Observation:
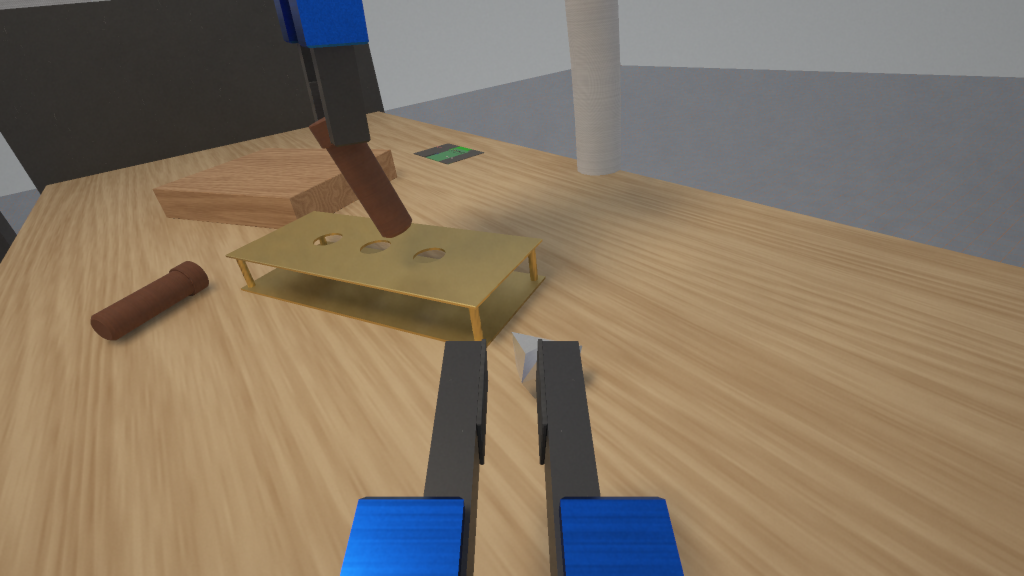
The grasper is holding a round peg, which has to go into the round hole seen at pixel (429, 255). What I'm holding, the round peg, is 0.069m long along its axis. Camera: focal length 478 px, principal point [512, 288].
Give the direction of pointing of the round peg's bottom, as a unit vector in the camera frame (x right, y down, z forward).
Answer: [0.40, 0.78, 0.48]
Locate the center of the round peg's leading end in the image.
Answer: [398, 230]
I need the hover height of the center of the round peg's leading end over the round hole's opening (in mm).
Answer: 22
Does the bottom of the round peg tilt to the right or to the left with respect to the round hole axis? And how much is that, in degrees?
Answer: 17° right
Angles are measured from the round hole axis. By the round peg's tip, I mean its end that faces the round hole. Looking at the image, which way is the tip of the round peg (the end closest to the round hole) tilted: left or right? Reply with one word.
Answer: right
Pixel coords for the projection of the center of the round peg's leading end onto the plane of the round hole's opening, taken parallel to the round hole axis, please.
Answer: [407, 264]
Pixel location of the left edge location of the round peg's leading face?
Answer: [386, 236]
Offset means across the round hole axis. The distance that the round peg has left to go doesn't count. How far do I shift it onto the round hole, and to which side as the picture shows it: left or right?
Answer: 14 mm to the right
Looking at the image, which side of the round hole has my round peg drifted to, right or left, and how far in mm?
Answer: Left, 14 mm
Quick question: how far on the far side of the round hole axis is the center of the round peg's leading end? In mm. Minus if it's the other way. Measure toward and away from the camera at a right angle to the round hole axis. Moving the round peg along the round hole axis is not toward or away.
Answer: -7
